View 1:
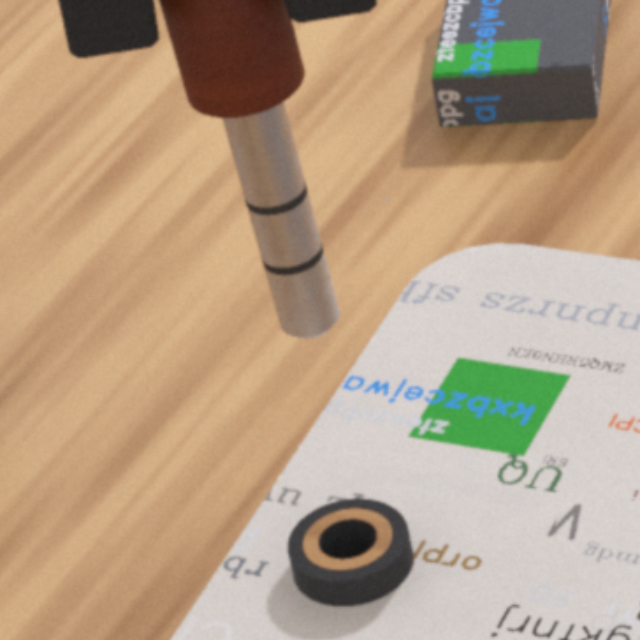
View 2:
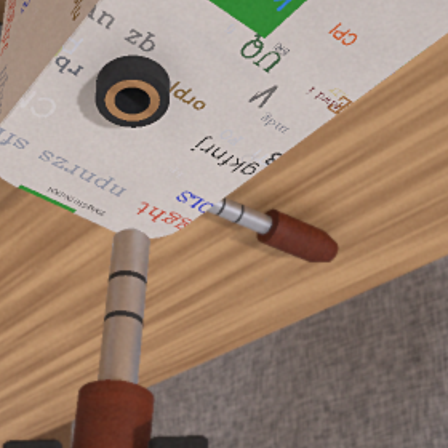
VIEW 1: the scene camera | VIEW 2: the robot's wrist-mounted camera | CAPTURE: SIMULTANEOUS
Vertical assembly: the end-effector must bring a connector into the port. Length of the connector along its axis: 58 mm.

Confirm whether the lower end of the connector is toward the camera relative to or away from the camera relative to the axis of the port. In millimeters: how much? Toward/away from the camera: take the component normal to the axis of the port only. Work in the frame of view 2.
0.0 mm
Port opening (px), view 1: [347, 539]
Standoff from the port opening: 29.7 mm
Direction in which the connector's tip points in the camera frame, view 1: [0.17, 0.73, 0.66]
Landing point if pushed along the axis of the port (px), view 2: [138, 101]
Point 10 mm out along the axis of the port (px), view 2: [130, 143]
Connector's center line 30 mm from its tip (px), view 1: [245, 83]
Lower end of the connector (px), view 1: [311, 325]
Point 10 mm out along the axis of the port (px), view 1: [332, 471]
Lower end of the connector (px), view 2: [132, 236]
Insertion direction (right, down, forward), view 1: [0.12, 0.73, 0.67]
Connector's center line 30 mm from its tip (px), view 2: [116, 396]
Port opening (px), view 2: [132, 100]
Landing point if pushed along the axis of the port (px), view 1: [357, 537]
